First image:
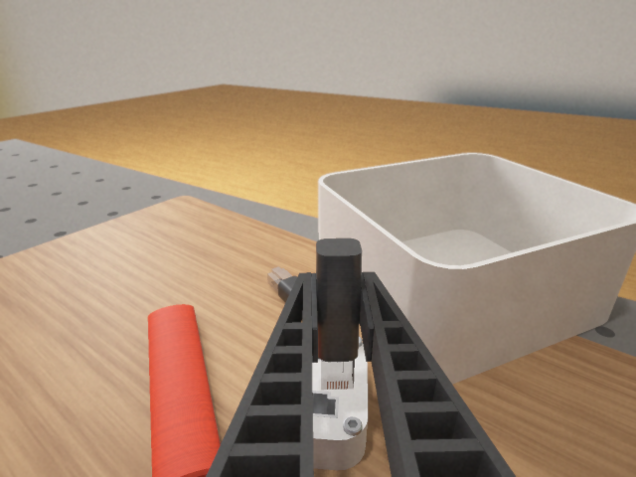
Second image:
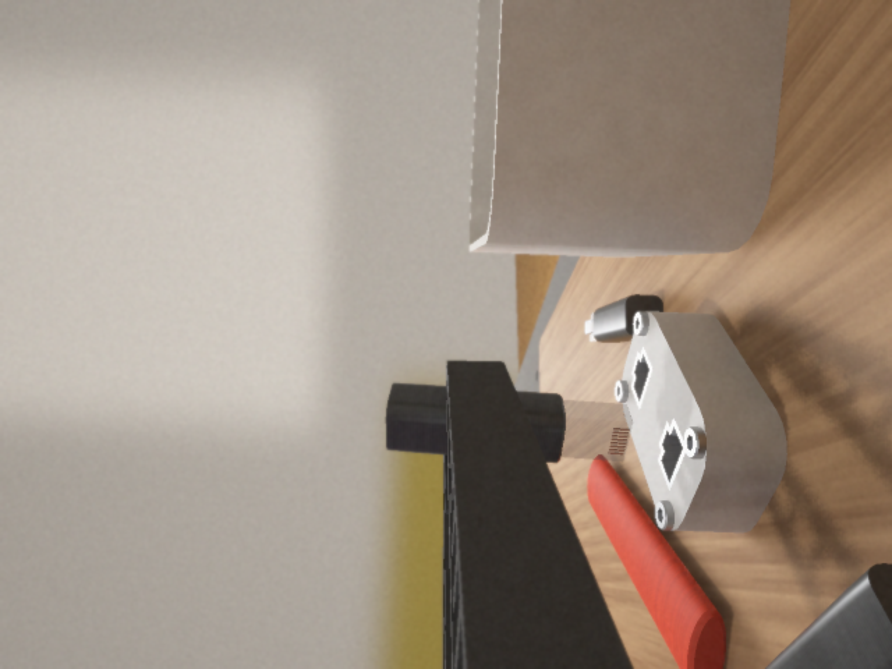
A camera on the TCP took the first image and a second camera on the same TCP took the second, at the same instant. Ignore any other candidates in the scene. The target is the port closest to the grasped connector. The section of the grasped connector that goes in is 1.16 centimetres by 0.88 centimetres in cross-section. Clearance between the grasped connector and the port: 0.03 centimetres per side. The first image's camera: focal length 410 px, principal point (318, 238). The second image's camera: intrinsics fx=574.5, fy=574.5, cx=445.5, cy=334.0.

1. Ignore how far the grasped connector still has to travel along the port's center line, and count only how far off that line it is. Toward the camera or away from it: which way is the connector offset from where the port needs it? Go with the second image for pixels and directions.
Toward

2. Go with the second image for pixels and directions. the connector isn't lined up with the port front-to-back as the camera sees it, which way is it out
forward, toward the camera

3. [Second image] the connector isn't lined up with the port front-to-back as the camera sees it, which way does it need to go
back, away from the camera

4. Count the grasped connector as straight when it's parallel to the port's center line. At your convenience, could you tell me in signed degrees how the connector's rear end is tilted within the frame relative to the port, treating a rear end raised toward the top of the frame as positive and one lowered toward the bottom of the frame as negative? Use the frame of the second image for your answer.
+2°

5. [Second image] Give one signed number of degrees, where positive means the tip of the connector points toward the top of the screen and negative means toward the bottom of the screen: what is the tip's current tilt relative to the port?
-2

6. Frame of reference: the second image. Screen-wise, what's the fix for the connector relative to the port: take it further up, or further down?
Take it further down on the screen.

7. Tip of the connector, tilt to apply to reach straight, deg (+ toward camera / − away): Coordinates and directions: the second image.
-3°

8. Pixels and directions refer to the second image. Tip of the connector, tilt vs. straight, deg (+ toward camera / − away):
3°
